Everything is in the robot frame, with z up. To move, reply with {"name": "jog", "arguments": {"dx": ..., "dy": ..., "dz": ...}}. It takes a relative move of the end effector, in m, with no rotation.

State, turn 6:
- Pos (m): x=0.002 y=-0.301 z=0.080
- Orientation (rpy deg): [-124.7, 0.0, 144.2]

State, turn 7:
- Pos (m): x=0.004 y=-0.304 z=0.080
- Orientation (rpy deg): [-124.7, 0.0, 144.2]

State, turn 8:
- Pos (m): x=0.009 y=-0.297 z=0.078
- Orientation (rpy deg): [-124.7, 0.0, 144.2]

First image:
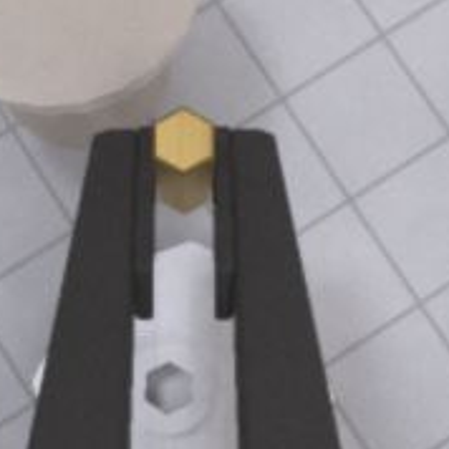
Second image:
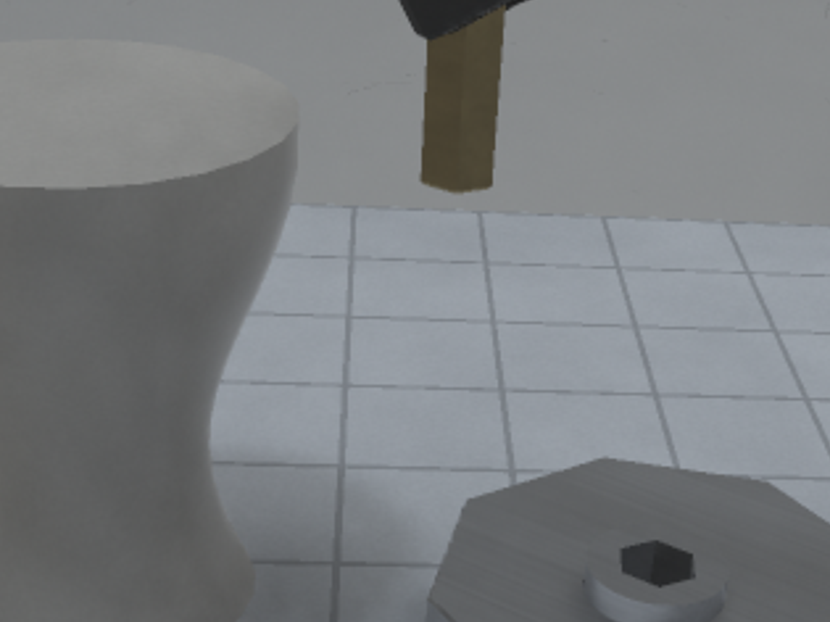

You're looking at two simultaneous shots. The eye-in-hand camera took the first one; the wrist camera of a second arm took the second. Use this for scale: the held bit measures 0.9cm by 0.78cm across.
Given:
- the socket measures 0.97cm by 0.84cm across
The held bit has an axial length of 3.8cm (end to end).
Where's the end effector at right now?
x=0.009 y=-0.297 z=0.078

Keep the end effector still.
{"name": "jog", "arguments": {"dx": 0.000, "dy": 0.000, "dz": 0.000}}

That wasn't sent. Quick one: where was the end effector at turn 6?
x=0.002 y=-0.301 z=0.080
